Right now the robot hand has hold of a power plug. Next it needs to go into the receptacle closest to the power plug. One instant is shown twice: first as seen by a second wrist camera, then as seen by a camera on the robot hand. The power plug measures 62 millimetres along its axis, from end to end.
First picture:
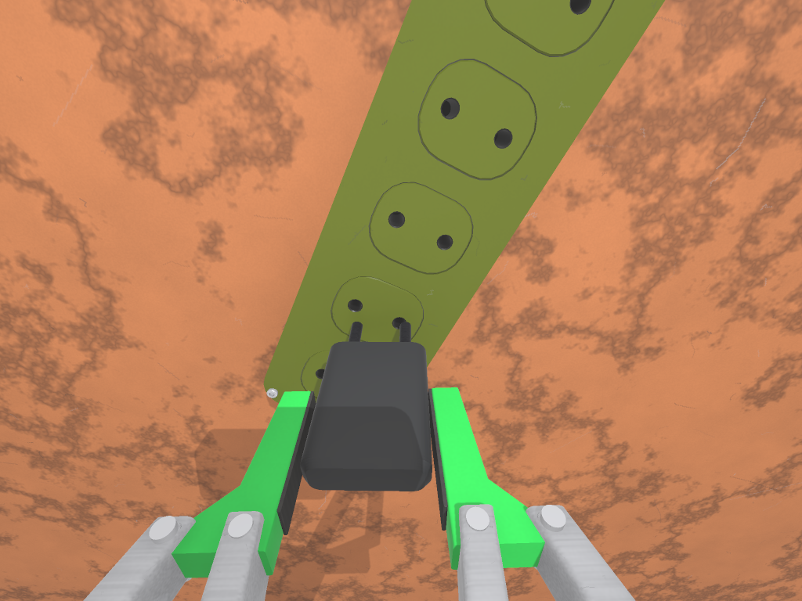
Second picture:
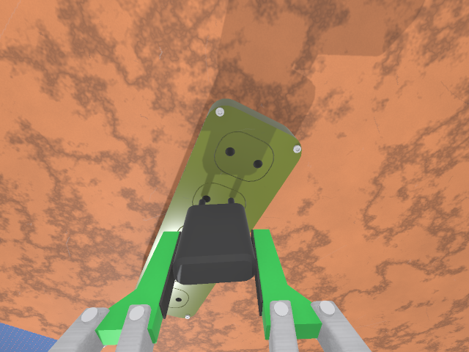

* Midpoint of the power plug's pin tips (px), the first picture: x=381, y=325
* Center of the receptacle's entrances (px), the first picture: x=377, y=314
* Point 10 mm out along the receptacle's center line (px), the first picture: x=376, y=328
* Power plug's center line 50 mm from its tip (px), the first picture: x=370, y=438
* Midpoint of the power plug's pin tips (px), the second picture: x=216, y=200
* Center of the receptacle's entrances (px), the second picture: x=219, y=203
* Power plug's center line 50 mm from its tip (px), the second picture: x=215, y=252
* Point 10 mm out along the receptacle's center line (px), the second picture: x=218, y=213
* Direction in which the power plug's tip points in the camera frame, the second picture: [-0.06, -0.36, 0.93]
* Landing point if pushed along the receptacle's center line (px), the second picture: x=216, y=199
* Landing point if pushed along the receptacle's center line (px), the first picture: x=381, y=322
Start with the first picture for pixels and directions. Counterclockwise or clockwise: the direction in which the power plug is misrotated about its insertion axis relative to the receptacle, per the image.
counterclockwise
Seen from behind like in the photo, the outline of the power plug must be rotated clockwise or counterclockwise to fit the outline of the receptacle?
clockwise
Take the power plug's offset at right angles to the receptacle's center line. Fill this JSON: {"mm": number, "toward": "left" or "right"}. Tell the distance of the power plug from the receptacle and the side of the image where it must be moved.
{"mm": 2, "toward": "left"}
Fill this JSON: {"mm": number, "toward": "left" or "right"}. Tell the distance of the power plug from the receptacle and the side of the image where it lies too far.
{"mm": 2, "toward": "right"}
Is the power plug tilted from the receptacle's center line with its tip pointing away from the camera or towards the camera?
Towards
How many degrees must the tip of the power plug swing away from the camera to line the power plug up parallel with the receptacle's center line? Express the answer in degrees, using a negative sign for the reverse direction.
7
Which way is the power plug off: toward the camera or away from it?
Away from the camera, 4 mm.
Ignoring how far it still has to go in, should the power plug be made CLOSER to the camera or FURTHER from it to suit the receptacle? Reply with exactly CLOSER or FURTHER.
CLOSER
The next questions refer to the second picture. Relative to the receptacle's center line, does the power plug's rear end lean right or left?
Right
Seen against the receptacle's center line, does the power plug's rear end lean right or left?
Right
